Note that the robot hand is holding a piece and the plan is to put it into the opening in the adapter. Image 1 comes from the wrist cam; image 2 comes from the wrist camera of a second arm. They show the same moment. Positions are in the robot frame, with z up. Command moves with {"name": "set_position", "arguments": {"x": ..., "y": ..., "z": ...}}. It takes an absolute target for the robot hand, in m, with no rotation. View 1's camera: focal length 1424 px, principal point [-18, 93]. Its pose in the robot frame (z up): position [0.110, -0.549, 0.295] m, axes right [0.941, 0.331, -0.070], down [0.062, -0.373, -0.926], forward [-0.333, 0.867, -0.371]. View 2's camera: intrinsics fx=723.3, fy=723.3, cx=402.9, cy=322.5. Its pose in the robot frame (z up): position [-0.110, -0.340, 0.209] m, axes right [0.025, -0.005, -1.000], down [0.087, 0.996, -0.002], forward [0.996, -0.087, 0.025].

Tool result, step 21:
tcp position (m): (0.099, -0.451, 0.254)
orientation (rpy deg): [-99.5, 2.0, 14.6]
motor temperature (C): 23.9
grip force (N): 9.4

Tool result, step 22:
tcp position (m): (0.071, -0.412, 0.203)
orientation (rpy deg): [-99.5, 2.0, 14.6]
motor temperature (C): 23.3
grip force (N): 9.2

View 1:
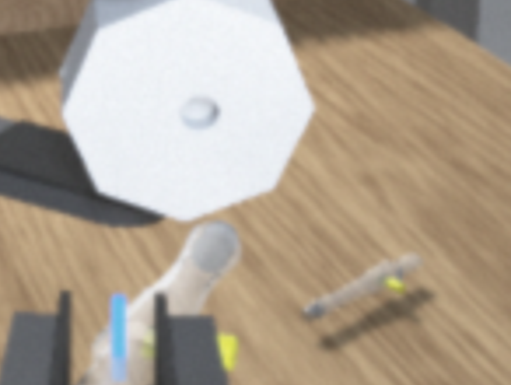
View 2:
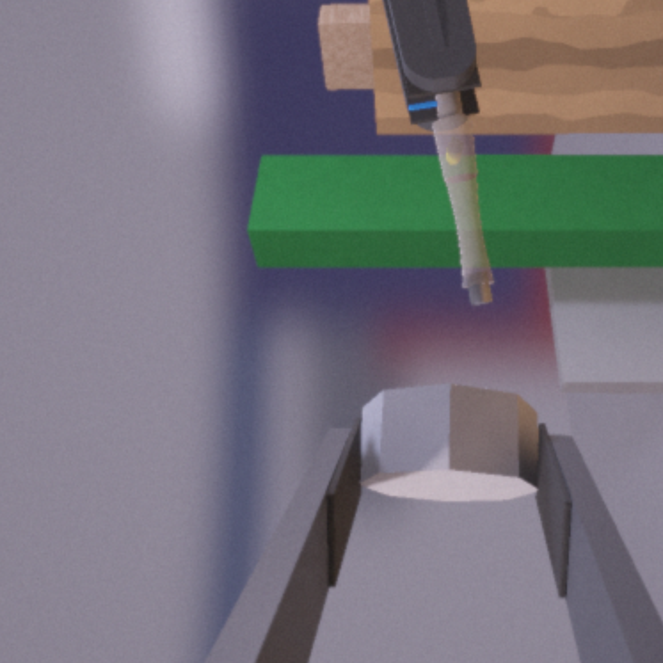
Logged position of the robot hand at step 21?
(0.099, -0.451, 0.254)
